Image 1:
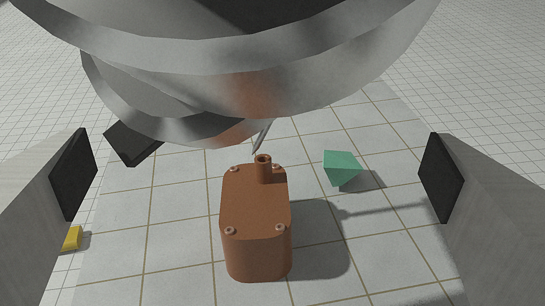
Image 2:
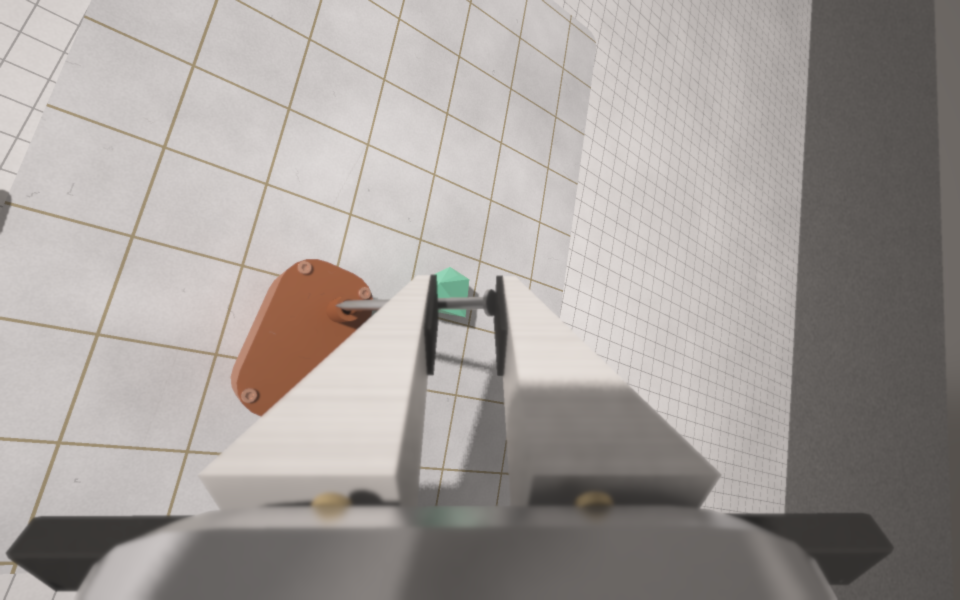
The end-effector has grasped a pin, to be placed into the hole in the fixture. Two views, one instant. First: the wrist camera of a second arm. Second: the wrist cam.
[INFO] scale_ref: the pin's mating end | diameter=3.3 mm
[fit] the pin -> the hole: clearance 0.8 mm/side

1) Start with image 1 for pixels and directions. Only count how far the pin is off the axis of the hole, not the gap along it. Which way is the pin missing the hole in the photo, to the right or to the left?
It's missing it to the left.

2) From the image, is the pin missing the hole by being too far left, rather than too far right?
Yes

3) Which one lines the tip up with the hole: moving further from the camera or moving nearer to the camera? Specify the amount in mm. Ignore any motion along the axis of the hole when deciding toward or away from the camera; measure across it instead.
1.5 mm further

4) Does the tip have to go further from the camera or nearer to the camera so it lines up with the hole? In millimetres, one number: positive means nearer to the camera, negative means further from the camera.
-1.5

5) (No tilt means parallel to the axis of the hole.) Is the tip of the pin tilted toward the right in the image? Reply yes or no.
no

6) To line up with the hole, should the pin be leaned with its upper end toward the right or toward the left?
Its upper end should be leaned toward the left.

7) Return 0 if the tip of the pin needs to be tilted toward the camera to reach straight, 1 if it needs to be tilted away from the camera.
1

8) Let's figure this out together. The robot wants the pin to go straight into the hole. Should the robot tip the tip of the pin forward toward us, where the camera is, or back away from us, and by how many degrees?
Back away from us, 8 degrees.
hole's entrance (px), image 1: (262, 158)
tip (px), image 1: (251, 154)
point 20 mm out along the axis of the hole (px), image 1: (260, 125)
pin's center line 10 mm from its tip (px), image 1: (260, 138)
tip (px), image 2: (336, 305)
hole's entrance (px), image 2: (349, 307)
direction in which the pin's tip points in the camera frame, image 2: [-0.89, 0.02, 0.45]
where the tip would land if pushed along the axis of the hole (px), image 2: (333, 306)
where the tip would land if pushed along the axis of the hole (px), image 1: (252, 161)
